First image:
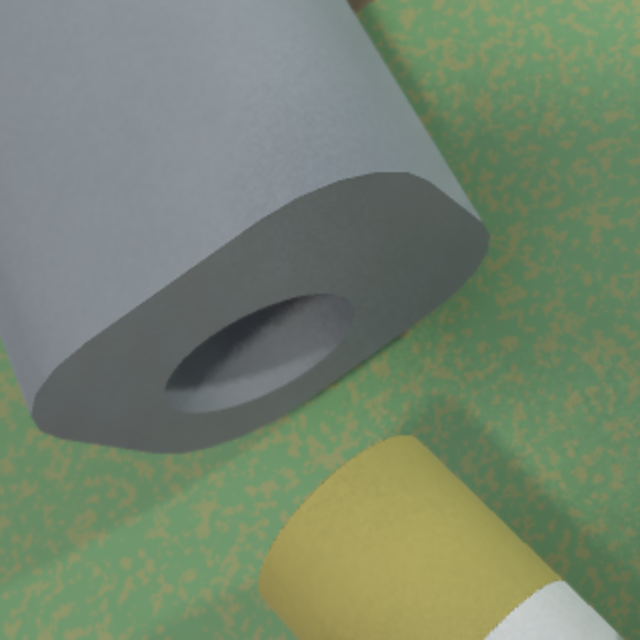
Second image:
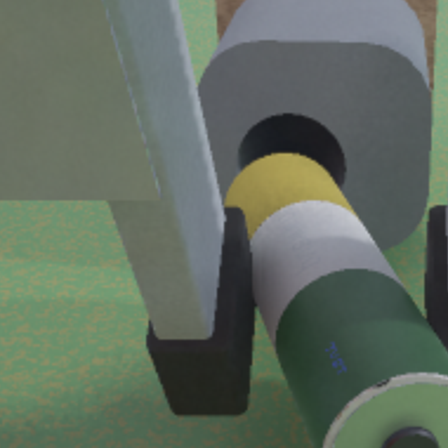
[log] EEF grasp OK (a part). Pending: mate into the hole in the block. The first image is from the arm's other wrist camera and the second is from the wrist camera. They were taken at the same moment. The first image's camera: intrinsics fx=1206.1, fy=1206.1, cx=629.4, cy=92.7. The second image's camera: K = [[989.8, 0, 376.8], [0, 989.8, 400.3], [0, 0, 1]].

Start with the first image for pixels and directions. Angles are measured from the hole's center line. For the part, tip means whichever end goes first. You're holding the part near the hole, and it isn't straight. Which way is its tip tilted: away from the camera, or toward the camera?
away
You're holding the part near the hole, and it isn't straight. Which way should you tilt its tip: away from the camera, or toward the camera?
toward
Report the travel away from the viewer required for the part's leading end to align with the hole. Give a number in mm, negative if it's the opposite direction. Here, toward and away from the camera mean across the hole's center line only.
-0.2
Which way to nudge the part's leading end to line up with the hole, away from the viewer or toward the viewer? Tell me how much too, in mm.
Toward, 0.2 mm
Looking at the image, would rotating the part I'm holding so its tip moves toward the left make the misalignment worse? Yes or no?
Yes
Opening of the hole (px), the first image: (263, 354)
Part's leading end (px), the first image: (341, 514)
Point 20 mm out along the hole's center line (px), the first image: (354, 540)
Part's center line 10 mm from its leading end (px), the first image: (416, 593)
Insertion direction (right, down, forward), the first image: [-0.53, -0.73, 0.43]
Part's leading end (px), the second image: (281, 209)
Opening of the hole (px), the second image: (291, 167)
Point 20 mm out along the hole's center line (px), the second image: (280, 215)
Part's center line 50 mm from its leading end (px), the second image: (368, 375)
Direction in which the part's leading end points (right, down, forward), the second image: [-0.28, -0.54, 0.79]
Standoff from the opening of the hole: 17.3 mm
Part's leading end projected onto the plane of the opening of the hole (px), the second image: (290, 168)
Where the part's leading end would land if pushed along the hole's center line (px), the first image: (263, 355)
